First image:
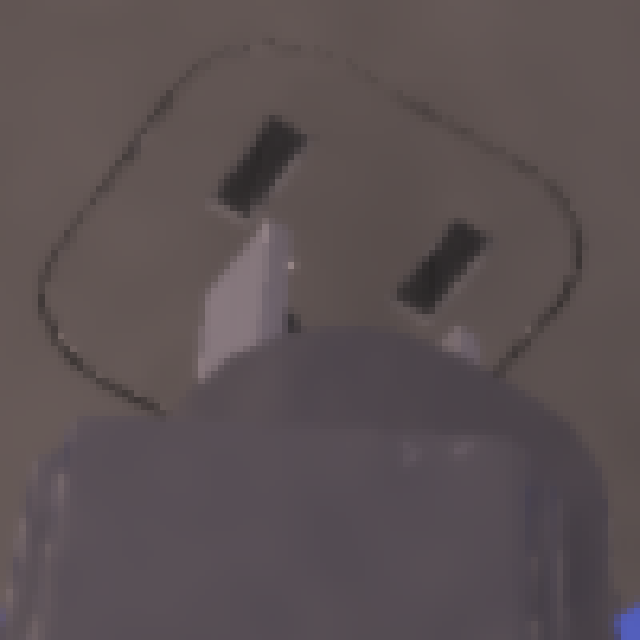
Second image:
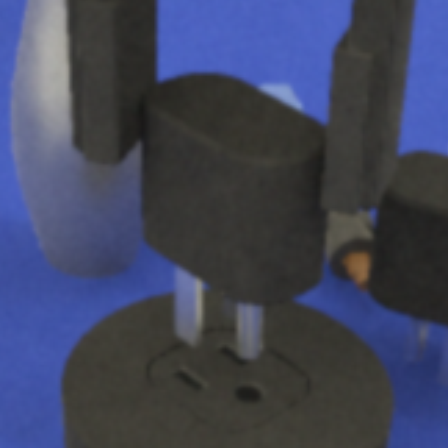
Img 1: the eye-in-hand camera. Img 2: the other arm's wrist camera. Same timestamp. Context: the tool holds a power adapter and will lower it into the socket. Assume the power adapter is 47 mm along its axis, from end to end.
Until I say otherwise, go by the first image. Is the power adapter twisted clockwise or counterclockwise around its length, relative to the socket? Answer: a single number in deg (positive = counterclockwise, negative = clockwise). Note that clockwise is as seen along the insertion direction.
-3
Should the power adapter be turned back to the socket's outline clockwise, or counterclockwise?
counterclockwise
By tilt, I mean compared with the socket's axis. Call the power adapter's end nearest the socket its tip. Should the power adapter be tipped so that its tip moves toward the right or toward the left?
Its tip should move toward the right.
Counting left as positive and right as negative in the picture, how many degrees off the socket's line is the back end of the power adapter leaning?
-4°
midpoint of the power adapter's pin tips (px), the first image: (292, 370)
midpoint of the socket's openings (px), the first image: (307, 278)
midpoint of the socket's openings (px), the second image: (228, 378)
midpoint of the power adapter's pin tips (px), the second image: (228, 342)
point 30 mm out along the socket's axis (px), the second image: (234, 252)
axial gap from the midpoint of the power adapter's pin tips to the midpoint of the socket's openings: 0.0089 m
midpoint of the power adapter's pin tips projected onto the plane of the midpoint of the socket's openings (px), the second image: (227, 377)
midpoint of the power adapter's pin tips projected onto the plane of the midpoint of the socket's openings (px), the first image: (310, 273)
